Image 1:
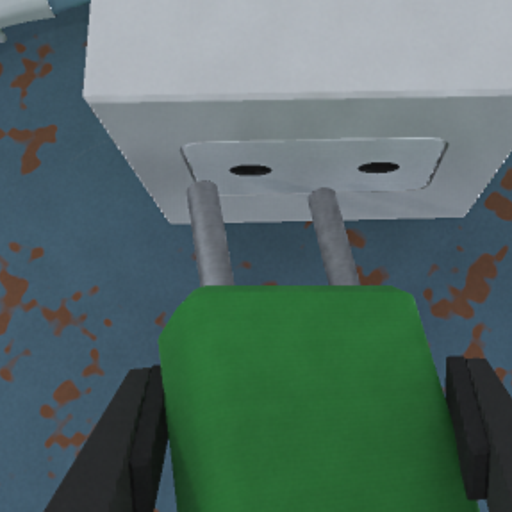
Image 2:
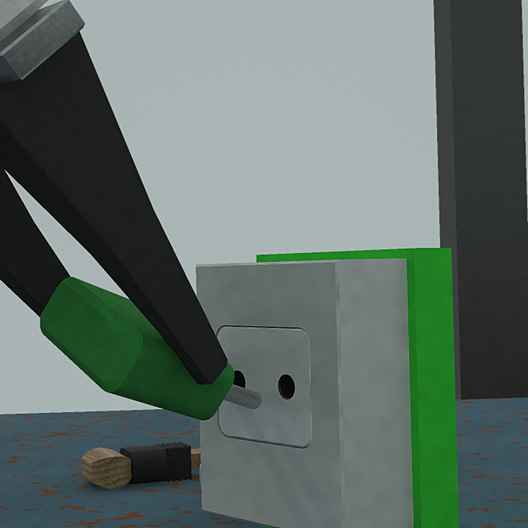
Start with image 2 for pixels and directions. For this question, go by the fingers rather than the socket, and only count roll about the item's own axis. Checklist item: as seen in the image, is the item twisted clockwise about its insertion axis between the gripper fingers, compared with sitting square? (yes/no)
Yes
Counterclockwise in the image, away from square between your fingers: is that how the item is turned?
No
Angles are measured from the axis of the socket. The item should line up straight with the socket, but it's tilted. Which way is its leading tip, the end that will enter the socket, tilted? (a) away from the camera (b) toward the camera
a
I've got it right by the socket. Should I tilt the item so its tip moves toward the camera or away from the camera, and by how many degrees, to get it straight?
Tip toward the camera, 14°
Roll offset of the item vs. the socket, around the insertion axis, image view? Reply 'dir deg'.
cw 26
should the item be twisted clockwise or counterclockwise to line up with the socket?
counterclockwise
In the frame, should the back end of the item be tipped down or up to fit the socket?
down
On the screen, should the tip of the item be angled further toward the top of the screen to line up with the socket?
Yes
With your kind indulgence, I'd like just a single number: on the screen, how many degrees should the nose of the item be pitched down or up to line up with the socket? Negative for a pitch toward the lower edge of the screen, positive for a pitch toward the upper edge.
+16°
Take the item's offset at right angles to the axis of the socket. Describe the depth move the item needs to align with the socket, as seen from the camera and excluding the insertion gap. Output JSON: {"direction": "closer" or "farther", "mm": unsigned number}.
{"direction": "closer", "mm": 7.5}
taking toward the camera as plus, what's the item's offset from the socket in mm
-7.5 mm
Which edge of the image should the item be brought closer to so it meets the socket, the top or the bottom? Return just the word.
bottom
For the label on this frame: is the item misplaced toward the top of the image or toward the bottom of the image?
Top
